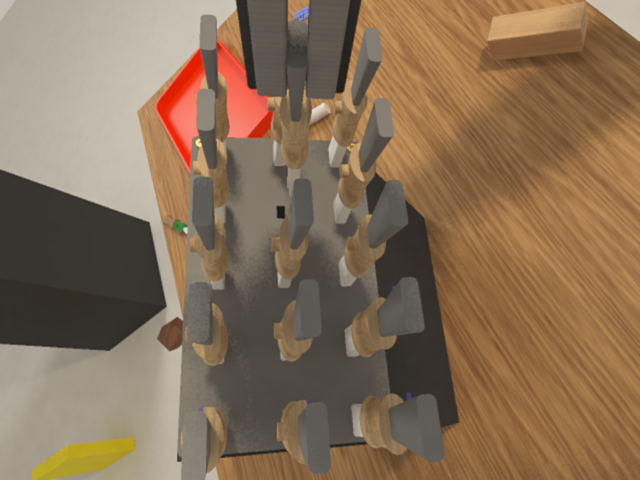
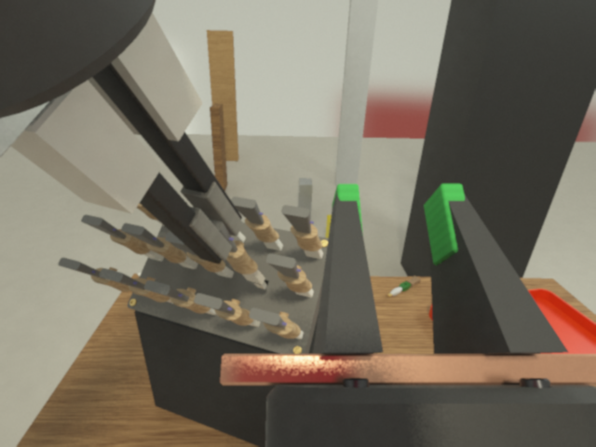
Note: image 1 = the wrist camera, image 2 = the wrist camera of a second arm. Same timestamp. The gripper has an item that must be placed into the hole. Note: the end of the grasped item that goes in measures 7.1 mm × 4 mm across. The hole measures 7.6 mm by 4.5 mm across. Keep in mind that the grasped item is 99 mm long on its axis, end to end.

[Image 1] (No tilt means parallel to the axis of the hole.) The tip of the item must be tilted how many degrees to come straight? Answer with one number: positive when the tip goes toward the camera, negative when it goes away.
+3°
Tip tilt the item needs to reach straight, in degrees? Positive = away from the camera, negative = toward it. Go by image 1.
-3°
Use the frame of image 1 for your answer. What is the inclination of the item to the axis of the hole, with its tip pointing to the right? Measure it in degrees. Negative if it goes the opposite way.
5
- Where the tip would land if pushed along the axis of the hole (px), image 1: [290, 204]
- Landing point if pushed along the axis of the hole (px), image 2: [267, 290]
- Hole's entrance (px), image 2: [263, 282]
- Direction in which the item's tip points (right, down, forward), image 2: [0.22, 0.50, 0.84]
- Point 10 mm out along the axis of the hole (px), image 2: [260, 279]
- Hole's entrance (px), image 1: [281, 212]
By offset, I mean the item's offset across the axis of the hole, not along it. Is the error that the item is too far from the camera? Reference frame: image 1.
Yes
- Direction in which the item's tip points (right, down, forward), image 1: [-0.07, 0.32, 0.94]
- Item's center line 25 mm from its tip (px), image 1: [294, 167]
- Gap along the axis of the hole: 15.1 mm
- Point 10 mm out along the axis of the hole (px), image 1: [282, 203]
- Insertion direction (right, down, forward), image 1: [-0.16, 0.36, 0.92]
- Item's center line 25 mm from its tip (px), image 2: [251, 274]
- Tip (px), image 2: [262, 285]
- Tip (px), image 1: [293, 191]
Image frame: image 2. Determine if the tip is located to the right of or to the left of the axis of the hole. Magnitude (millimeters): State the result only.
3.0 mm right
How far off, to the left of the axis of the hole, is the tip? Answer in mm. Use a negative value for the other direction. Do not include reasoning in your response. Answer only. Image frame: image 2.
-3.0
